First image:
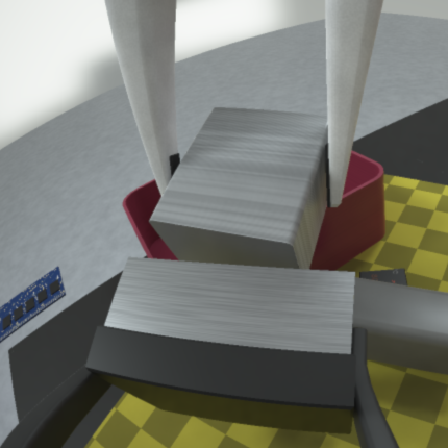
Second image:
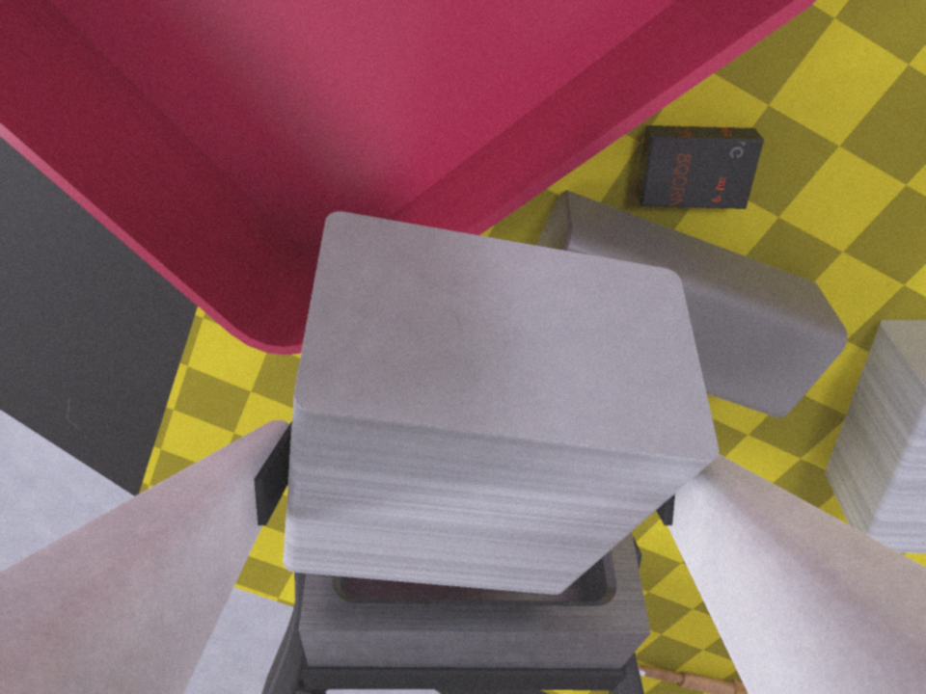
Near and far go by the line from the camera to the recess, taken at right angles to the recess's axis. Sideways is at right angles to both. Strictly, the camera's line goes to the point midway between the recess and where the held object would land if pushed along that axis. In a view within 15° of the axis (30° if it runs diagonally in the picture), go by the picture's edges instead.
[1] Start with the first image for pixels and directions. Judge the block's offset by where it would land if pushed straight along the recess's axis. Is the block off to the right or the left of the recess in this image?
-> The left

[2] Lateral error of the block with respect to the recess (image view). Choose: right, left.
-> Left

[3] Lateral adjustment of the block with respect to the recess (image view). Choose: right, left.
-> Right

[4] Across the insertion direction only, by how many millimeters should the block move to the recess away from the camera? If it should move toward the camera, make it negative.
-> +1 mm

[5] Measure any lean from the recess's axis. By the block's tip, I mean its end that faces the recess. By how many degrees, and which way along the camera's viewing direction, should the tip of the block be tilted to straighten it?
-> 7° toward the camera

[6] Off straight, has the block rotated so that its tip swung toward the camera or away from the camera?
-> Away from the camera

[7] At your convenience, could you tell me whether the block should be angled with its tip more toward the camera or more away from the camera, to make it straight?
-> Toward

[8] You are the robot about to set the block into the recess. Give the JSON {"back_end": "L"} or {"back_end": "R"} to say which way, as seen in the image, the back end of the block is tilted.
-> {"back_end": "R"}
